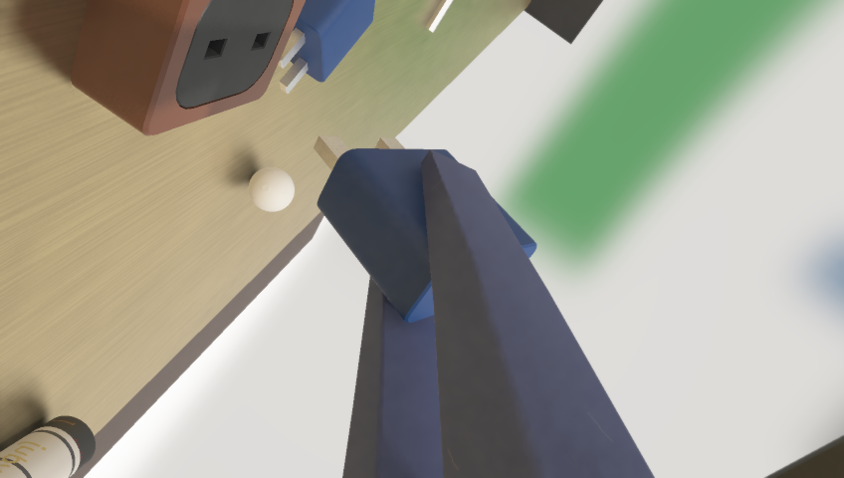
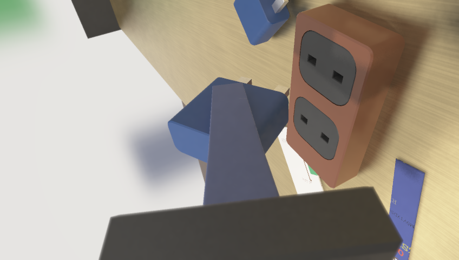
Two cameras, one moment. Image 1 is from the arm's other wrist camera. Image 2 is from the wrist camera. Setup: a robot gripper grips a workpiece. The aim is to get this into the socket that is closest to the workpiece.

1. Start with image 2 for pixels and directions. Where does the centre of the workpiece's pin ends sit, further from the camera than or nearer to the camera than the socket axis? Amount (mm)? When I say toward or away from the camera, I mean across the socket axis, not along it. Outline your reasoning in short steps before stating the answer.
Image 2: leading end at (265, 84), socket at (324, 68)
Image 1: leading end at (356, 141), socket at (239, 44)
Let g be the gap along the axis, d the offset away from image 2's camera, and s the offset downward in image 2
s ≈ -3.5 mm
In image 2 it looks 30.3 mm out along the axis: 0.79 g + 0.61 d + 0.01 s = 30.3
In image 1 it looks 3.5 mm across the axis (down is positive): -0.9 d - 0.45 s = 3.5
Solving: g = 40.1 mm, d = -2.1 mm
So: nearer, 2.1 mm
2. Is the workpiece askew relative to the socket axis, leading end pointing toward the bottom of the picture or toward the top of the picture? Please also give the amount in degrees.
up, 19°
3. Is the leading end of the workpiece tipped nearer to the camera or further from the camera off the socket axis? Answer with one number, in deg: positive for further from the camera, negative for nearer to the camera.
+23
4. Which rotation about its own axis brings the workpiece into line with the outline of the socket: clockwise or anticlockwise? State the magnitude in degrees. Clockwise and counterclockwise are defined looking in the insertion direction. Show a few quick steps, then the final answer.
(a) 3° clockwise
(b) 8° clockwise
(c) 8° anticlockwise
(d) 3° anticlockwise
Across its leading end, its midline runs from (242, 79) to (289, 90)
Matched to the socket, that would run from (242, 77) to (289, 91)
So it's rolled about 3° anticlockwise
So: a
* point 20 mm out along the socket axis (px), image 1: (301, 87)
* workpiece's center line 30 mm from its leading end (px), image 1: (419, 214)
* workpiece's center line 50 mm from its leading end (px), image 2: (210, 144)
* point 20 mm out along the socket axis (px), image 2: (295, 79)
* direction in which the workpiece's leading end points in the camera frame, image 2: [0.54, -0.61, 0.58]
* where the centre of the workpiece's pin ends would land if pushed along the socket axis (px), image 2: (324, 61)
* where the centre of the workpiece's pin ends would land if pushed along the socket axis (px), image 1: (236, 57)
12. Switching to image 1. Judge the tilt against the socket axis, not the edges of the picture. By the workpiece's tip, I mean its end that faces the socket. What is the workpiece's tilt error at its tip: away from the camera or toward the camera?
The tip is off by 27° away from the camera.
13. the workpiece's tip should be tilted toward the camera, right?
yes
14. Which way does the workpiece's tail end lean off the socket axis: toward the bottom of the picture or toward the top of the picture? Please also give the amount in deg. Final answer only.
down, 11°
